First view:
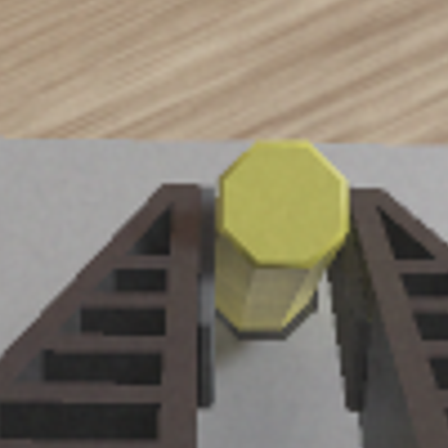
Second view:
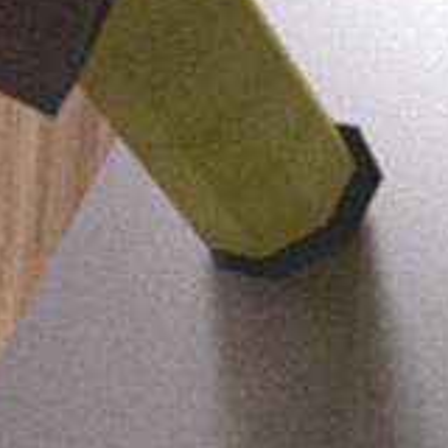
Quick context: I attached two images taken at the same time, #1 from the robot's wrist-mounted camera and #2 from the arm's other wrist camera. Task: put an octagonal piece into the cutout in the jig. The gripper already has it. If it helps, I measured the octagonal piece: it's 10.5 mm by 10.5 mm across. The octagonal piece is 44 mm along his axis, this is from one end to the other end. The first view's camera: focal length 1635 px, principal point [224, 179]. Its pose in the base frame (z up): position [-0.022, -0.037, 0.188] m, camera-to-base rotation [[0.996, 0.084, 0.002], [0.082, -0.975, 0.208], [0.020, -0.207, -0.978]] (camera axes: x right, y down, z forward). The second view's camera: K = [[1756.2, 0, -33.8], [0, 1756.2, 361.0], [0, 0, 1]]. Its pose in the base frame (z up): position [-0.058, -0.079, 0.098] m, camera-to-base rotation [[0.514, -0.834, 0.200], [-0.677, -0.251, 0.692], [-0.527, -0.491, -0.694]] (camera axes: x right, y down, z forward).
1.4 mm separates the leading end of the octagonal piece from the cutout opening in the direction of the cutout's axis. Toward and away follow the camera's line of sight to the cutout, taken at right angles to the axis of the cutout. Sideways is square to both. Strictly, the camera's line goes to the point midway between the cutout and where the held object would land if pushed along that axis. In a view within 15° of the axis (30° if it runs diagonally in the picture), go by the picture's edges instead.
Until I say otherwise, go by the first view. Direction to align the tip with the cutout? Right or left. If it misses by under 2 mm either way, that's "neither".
neither
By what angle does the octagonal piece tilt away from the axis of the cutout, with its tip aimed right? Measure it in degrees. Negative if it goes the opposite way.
0
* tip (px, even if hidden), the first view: [259, 280]
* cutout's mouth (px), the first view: [262, 284]
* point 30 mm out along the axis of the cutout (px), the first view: [276, 236]
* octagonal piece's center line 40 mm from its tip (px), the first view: [280, 212]
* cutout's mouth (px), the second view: [287, 197]
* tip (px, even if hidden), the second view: [272, 189]
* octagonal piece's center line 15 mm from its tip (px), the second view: [169, 44]
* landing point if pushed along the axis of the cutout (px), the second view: [281, 201]
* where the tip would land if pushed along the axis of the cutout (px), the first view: [258, 282]
